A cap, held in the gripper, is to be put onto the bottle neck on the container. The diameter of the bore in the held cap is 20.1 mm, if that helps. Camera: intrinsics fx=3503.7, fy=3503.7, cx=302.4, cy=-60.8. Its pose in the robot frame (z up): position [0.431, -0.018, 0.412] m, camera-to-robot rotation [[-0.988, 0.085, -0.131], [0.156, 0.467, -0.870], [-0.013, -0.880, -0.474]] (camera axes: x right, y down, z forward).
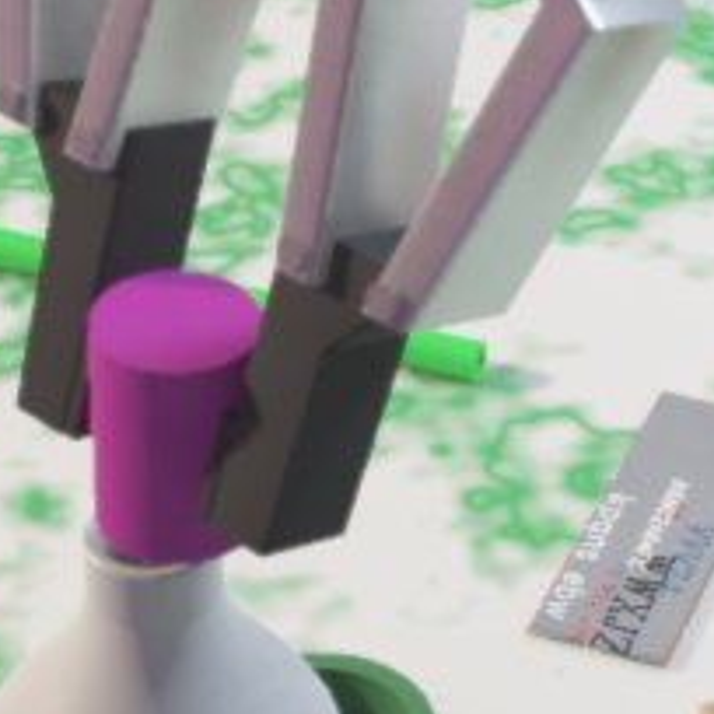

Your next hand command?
Move the cap 4 mm to the left and 6 mm away from the viewer. Then guide it straight on.
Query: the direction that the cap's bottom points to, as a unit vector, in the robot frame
[0.02, -0.02, -1.00]
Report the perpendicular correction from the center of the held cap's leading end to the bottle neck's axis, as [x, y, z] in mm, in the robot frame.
[3.2, -6.0, 0.0]
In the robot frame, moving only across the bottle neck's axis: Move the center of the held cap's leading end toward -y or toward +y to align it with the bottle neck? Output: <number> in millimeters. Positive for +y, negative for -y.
-6
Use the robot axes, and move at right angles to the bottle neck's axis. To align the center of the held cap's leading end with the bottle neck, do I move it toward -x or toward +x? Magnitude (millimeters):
3 mm +x
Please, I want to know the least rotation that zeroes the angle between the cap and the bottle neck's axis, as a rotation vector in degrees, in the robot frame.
[1, 1, 0]
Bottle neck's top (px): [151, 532]
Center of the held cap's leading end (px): [179, 512]
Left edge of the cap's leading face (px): [94, 514]
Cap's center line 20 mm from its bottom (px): [177, 390]
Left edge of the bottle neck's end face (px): [81, 535]
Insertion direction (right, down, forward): [0.01, 0.88, 0.47]
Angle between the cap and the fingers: 19.3°
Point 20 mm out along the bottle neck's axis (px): [146, 412]
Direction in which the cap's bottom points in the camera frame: [-0.01, 0.87, 0.49]
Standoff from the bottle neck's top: 8 mm
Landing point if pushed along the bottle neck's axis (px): [180, 557]
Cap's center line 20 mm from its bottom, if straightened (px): [174, 389]
